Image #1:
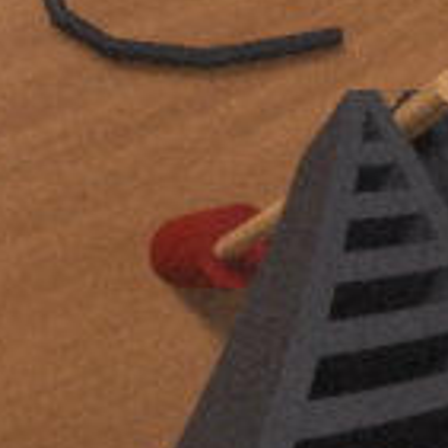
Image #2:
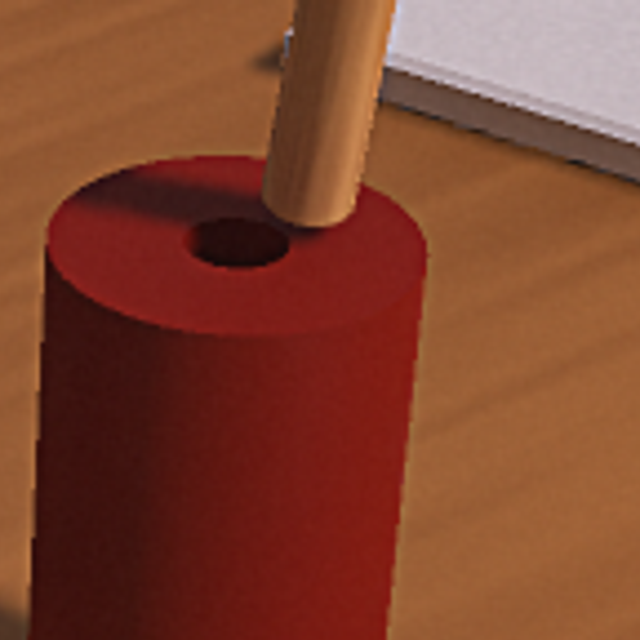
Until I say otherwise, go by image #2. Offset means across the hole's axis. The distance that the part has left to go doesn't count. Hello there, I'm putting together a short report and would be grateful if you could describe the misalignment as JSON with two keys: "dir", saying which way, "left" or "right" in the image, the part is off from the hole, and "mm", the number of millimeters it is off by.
{"dir": "right", "mm": 3.0}
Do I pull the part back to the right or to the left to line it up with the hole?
left
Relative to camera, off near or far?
Far
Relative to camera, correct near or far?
Near
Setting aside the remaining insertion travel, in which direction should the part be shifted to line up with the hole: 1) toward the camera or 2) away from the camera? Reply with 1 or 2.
1
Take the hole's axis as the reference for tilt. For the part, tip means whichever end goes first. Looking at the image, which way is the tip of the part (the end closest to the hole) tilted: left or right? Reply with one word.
left
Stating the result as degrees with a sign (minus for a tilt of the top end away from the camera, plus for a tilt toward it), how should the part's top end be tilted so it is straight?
-10°
